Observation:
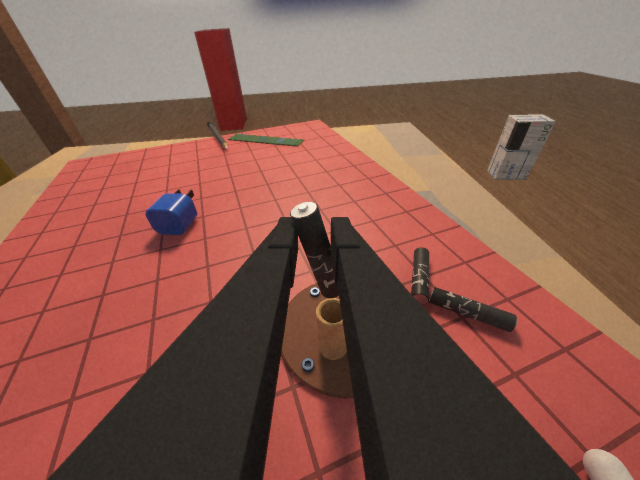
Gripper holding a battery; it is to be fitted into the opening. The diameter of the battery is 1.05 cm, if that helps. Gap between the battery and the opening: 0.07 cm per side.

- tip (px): [332, 289]
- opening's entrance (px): [332, 311]
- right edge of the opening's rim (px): [345, 311]
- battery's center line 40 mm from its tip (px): [306, 218]
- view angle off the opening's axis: 35 degrees
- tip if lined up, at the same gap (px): [332, 293]
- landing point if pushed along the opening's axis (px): [332, 307]
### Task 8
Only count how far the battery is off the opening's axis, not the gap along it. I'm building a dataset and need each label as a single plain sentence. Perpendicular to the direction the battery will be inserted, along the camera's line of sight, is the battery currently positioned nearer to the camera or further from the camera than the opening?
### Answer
It is positioned further from the camera.
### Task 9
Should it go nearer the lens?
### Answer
Yes
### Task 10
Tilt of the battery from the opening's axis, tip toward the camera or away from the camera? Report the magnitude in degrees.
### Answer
toward, 1 degree
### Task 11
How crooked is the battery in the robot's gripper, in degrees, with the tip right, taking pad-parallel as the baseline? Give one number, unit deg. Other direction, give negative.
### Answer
16
